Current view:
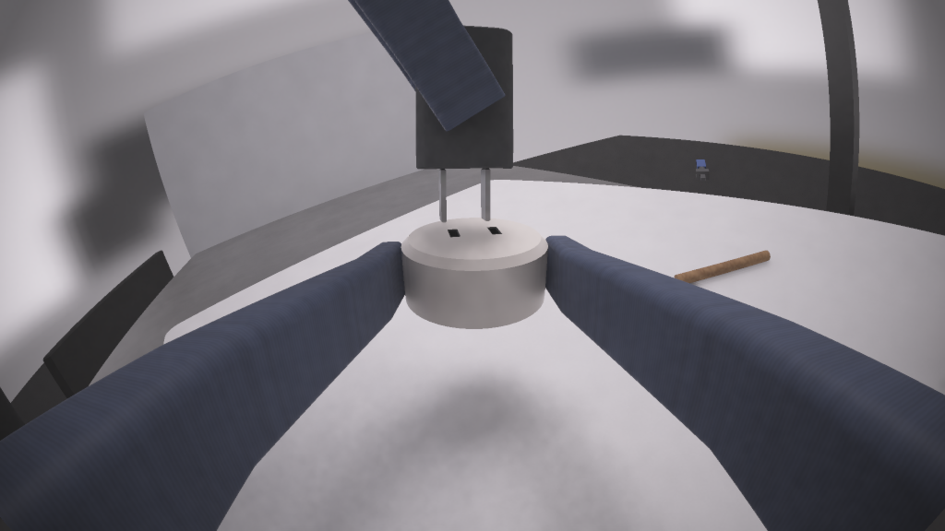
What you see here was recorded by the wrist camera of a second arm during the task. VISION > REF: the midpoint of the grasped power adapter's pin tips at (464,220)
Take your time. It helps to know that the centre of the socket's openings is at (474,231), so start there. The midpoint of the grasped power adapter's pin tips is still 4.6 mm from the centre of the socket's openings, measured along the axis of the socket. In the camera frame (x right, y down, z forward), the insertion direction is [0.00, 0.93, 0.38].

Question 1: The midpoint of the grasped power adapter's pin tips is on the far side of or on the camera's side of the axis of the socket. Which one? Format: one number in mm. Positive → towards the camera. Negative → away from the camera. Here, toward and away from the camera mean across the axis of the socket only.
3.7
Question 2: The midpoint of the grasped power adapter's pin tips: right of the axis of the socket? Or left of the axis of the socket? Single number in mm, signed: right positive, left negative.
-2.9
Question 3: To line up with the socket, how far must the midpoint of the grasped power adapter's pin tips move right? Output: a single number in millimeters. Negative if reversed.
2.9
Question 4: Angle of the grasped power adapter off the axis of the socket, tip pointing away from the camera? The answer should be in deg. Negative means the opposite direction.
-8
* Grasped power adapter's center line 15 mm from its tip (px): (464,169)
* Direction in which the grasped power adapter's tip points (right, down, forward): [0.00, 0.97, 0.24]
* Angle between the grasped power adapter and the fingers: 35°
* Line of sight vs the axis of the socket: 73°
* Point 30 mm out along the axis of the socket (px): (473,133)
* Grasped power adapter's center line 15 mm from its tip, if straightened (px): (463,170)
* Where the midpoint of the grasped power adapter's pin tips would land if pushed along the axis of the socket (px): (464,235)
